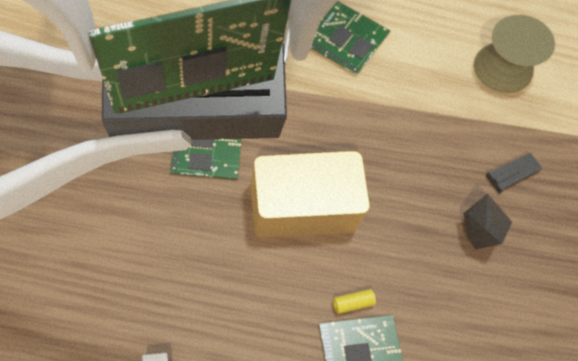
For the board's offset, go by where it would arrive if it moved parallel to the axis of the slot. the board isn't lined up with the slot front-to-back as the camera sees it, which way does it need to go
back, away from the camera

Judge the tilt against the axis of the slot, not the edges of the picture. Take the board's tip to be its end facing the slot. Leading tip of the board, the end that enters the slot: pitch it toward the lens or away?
Away

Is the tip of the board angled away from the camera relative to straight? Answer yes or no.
no

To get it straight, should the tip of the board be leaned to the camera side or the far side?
Lean it 4° to the far side.

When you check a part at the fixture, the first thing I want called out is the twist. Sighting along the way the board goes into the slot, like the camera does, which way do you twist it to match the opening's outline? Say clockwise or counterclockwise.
clockwise

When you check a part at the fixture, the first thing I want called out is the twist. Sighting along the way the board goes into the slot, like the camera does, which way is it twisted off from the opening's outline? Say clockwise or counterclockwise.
counterclockwise

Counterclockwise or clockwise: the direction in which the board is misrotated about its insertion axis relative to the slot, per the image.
counterclockwise

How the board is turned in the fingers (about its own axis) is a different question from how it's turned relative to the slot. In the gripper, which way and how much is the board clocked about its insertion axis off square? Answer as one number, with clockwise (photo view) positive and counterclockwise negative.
-10°

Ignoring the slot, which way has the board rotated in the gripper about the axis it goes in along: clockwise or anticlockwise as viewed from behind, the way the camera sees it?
anticlockwise

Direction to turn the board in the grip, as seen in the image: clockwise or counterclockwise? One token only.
clockwise
